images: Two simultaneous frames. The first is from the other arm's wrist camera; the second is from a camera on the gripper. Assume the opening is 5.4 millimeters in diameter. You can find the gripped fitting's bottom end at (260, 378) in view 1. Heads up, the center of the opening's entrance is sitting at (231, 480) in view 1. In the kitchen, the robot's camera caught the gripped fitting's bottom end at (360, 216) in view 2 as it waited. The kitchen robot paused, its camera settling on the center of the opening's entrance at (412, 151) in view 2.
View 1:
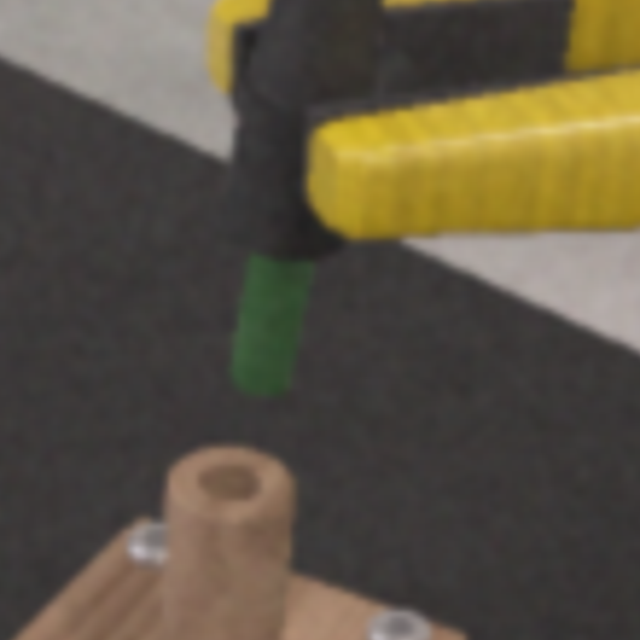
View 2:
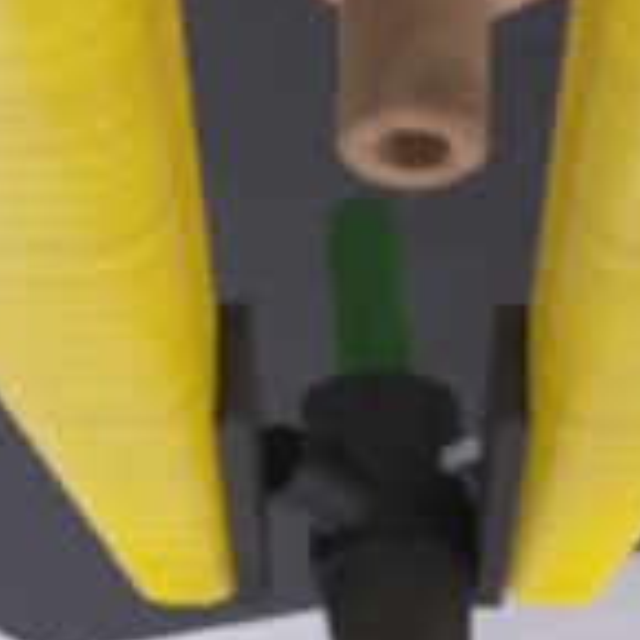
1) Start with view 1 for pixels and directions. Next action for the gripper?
Swing the gripped fitting's rear end 5° left and 4° to the far side, pivoting on its tip. Shift the gripped fitting 1.8 mm left and 4.7 mm to the near side. Then slide it straight in.
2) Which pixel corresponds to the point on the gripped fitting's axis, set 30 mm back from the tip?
(319, 51)
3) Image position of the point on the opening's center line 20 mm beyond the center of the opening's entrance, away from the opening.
(244, 269)
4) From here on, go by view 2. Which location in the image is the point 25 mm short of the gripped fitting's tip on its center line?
(392, 547)
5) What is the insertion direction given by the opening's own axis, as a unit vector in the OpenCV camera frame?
[0.00, -0.93, 0.38]
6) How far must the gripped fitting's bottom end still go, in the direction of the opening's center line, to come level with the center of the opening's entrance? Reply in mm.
7.3 mm
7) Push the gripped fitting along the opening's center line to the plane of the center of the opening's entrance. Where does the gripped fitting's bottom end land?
(362, 124)
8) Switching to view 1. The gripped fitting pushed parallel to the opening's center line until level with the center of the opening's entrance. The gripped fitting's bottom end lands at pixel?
(255, 451)
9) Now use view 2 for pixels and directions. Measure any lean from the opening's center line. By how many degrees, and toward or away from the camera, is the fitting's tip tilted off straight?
3 degrees, away from the camera.
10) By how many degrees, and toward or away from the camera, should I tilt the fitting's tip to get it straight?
3 degrees, toward the camera.
